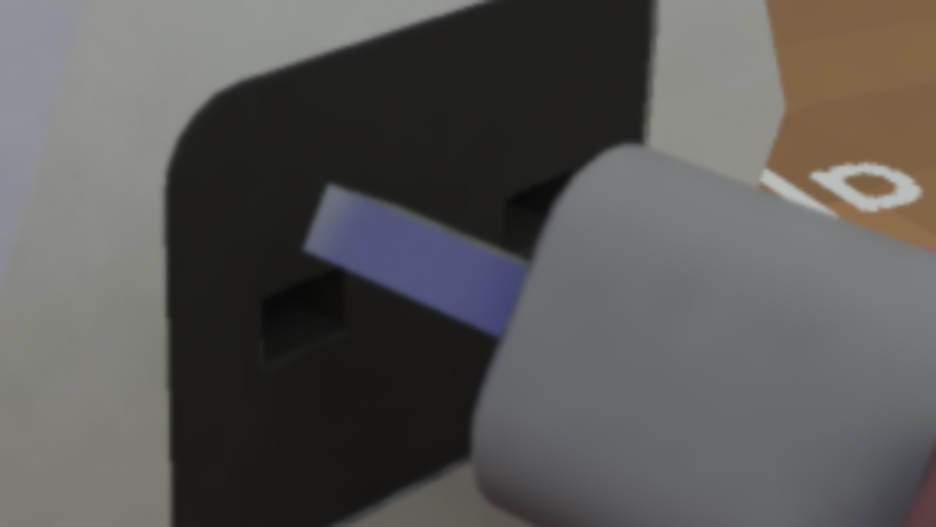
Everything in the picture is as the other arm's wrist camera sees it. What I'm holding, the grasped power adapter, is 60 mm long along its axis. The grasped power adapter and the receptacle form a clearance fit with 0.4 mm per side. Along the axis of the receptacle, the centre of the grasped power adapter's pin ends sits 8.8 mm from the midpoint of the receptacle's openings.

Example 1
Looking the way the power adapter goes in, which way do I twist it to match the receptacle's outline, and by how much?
Counterclockwise, 30.0°
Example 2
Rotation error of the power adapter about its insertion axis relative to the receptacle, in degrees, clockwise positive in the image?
+30.0
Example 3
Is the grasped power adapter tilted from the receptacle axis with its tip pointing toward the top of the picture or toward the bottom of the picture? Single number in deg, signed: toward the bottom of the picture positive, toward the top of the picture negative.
2.4
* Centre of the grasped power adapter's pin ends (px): (455, 257)
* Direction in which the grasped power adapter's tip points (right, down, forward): [-0.77, -0.31, 0.56]
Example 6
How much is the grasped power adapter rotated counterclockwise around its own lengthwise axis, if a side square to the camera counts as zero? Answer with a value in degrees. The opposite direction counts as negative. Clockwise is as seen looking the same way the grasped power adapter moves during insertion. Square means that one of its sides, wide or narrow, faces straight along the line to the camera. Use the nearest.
4.0
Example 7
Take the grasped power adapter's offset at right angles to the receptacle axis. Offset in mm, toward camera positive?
9.2 mm
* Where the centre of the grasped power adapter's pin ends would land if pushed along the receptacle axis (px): (358, 209)
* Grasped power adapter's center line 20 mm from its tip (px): (708, 366)
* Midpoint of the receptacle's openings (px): (430, 263)
